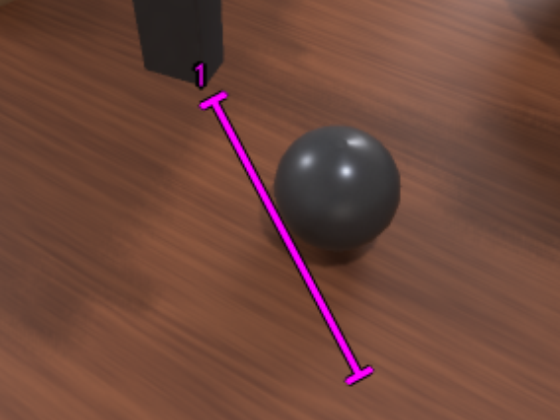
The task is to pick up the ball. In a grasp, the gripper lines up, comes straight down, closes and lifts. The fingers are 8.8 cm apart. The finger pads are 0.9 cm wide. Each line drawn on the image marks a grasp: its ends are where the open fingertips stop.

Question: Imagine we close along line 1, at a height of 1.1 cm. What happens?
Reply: A finger catches its edge, and pushes it aside.
